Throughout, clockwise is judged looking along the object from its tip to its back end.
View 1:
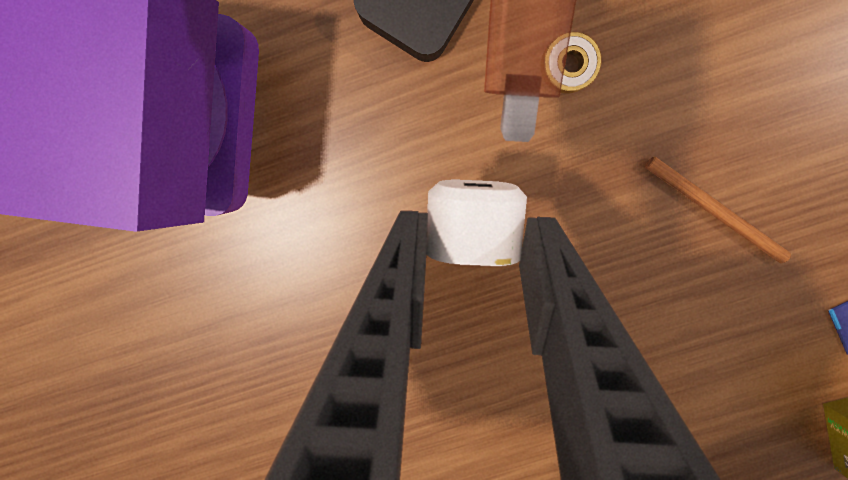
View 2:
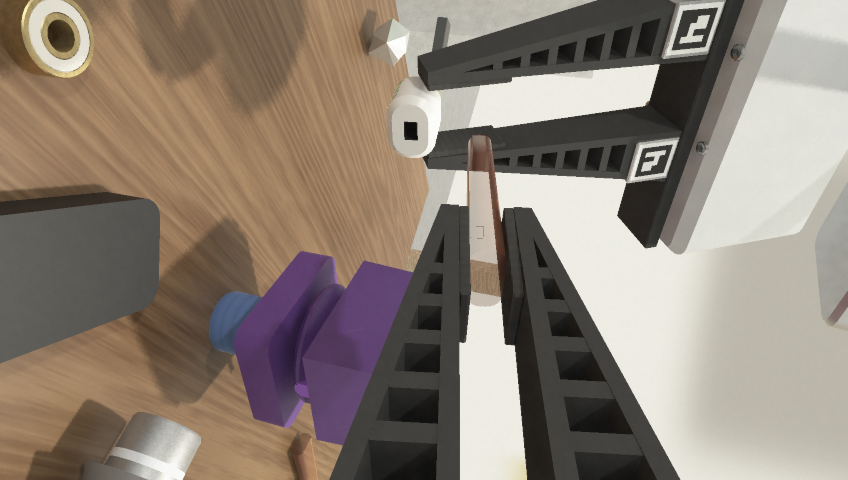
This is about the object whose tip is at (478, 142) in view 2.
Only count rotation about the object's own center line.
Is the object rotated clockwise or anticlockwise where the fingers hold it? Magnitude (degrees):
1° clockwise
